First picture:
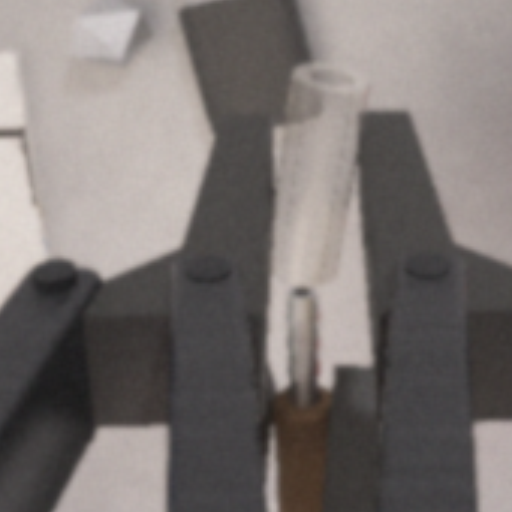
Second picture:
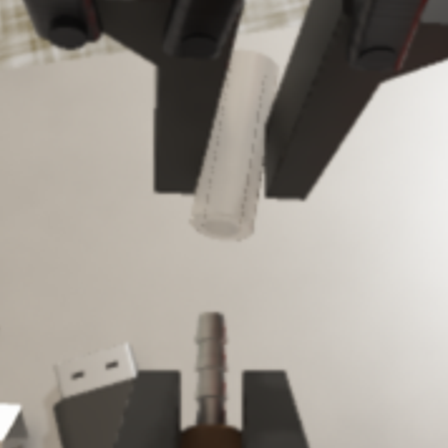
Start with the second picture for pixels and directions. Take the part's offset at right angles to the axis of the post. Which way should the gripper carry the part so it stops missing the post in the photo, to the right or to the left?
It should carry it to the left.
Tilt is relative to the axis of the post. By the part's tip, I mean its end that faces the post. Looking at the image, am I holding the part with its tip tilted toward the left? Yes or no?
Yes
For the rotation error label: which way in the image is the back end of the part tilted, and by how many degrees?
Right, 9°
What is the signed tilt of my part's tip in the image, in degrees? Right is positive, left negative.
-9°
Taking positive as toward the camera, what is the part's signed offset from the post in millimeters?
+11.7 mm
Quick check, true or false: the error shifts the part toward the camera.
True
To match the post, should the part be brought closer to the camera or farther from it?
Farther
